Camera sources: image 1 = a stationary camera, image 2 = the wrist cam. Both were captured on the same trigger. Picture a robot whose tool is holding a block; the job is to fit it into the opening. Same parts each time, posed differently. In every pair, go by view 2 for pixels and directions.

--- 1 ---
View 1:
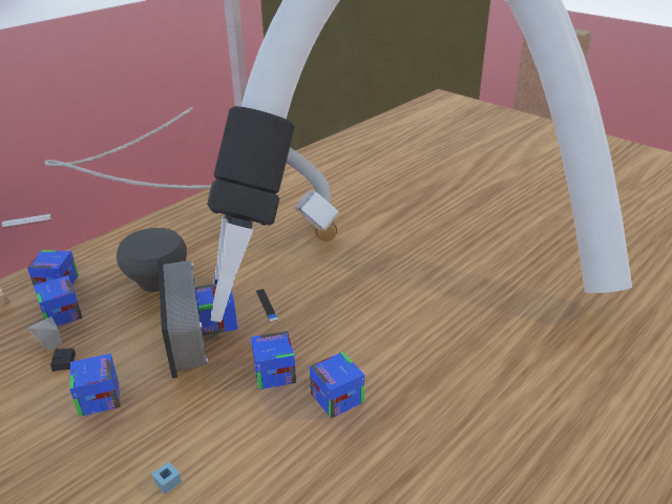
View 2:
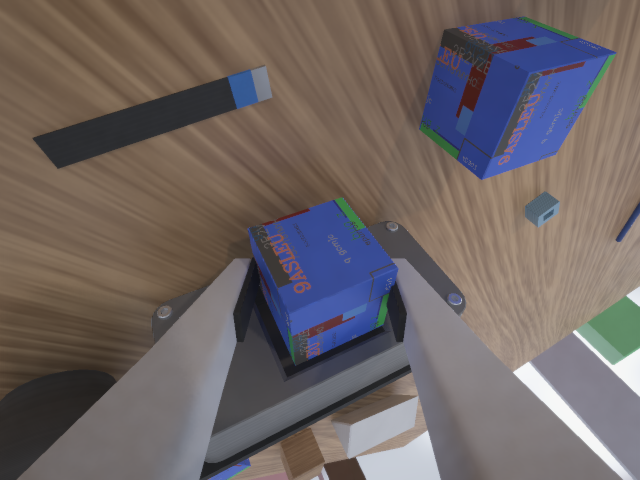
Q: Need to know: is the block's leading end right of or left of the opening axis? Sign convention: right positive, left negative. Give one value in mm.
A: 1.7
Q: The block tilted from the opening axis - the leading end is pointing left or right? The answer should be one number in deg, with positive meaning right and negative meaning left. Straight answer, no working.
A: 0
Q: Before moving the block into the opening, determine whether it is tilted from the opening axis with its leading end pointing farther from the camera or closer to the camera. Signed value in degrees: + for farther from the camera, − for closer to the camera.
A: 0
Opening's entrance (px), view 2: (314, 307)

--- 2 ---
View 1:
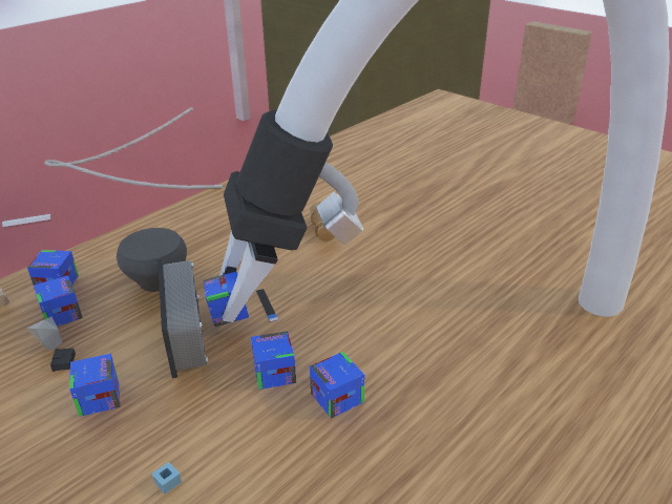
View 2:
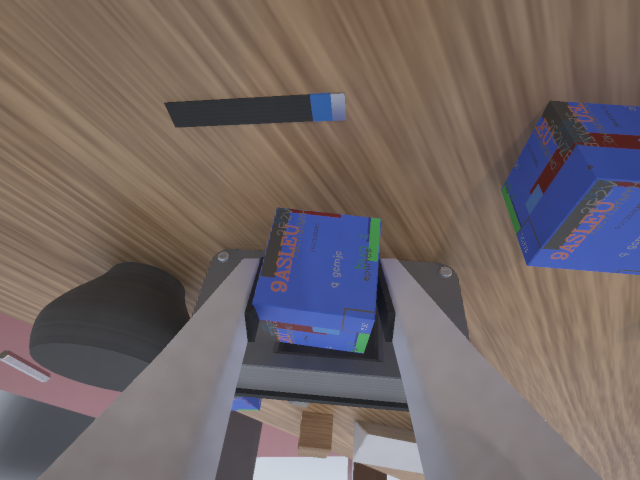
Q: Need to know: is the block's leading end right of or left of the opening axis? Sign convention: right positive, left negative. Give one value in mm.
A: -3.6
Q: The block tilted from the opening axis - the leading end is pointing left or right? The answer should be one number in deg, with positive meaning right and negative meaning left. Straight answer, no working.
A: 0
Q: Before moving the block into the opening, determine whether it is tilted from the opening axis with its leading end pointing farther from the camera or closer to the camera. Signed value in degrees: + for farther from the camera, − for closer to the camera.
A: 7
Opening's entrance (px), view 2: (331, 308)

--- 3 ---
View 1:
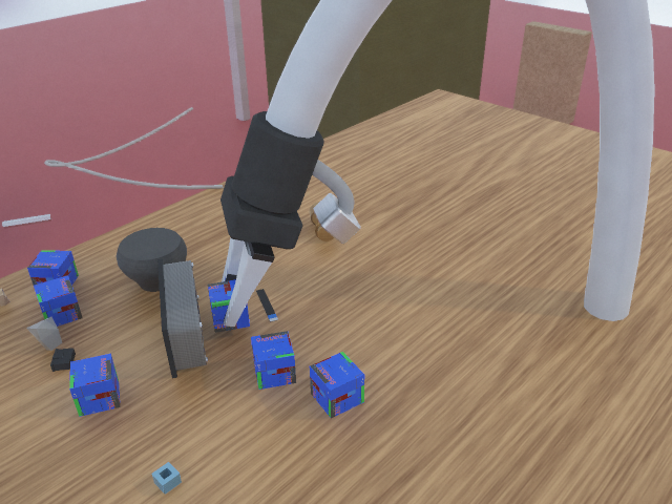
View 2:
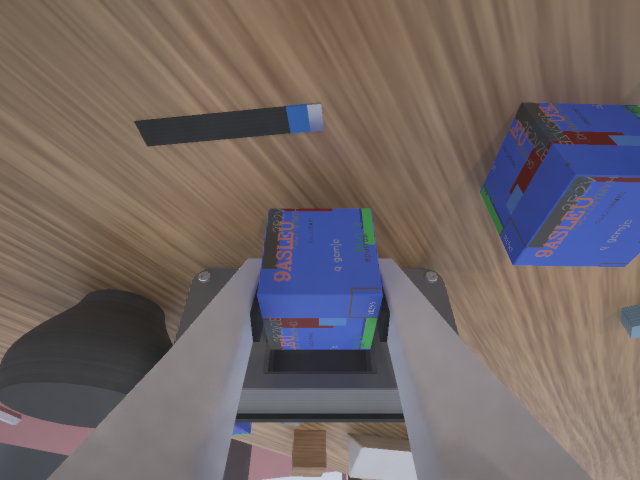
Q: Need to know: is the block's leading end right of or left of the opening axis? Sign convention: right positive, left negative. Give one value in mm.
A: 0.0
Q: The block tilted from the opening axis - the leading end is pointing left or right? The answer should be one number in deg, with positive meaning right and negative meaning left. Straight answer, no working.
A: 0
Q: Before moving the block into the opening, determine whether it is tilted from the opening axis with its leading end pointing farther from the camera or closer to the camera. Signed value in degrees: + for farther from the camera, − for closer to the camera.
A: 0
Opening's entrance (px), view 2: (319, 322)
